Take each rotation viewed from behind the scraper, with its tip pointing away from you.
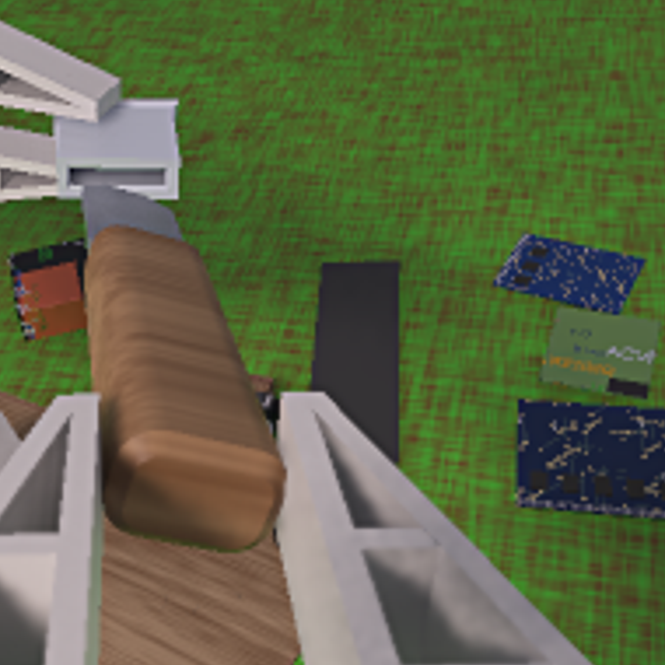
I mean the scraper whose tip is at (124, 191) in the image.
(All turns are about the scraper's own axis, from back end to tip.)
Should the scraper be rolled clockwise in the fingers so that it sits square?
No
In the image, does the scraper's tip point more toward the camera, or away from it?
Away
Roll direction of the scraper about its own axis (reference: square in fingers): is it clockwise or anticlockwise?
Clockwise
